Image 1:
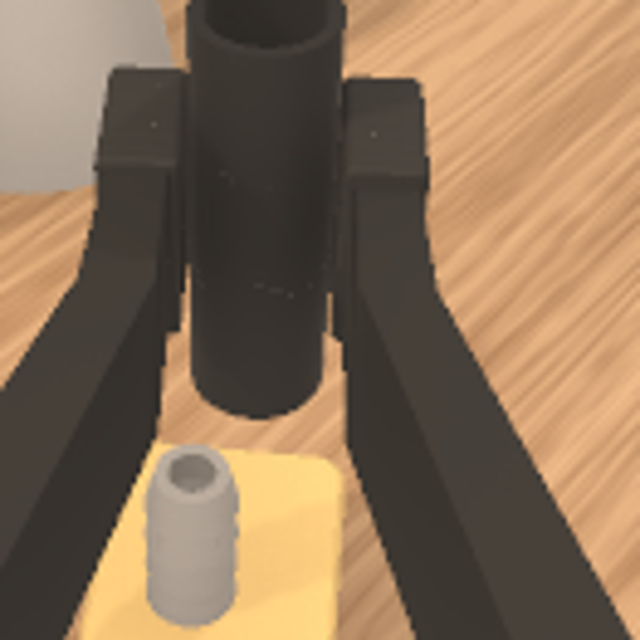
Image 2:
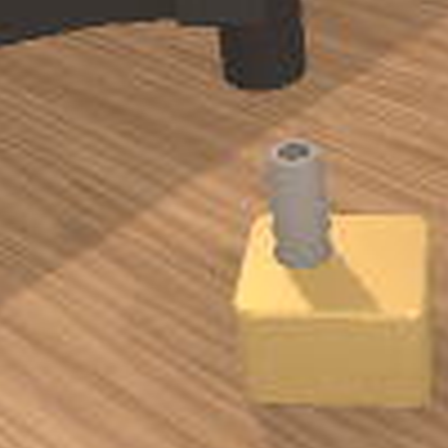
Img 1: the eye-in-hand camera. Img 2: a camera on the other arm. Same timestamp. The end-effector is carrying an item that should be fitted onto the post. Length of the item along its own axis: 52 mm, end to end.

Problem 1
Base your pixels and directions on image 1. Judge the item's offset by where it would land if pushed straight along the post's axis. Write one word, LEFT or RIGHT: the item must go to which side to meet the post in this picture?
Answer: LEFT
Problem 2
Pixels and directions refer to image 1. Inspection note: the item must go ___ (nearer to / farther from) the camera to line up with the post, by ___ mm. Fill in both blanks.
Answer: Farther from, 3.1 mm
